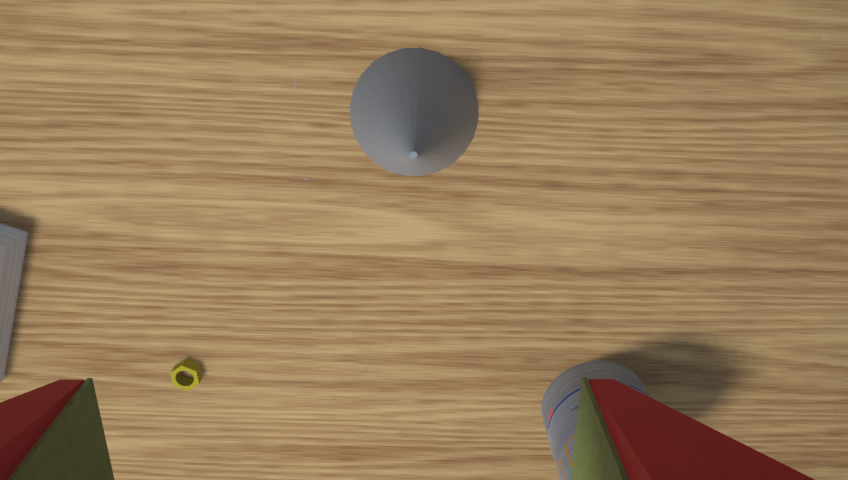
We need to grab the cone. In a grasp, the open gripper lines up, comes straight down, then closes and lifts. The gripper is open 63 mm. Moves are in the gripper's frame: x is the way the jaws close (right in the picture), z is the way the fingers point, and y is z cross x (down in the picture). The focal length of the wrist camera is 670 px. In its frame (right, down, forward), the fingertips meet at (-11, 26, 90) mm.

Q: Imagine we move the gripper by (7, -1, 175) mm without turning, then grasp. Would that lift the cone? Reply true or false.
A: true

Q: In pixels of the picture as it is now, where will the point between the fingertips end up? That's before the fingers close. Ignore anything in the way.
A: (409, 126)

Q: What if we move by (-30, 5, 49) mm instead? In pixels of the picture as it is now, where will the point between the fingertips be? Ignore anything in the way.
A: (217, 297)

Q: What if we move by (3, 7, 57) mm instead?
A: (385, 290)

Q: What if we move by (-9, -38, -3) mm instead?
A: (239, 166)
